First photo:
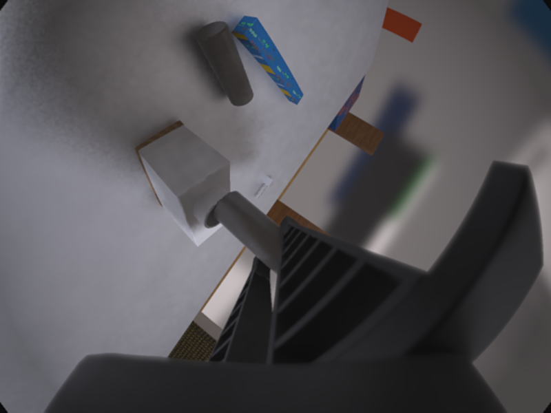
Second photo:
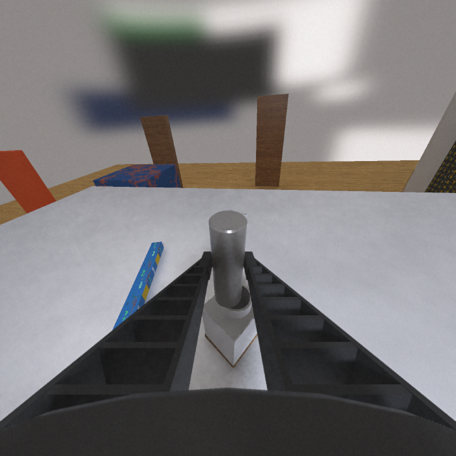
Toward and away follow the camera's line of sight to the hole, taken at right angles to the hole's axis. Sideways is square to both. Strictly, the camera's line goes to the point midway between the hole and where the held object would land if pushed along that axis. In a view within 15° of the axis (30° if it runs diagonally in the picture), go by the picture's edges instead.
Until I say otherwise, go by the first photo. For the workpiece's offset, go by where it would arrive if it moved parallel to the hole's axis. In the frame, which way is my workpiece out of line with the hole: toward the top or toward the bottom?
top
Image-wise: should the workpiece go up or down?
Down
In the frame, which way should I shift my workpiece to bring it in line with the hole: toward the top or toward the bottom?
bottom
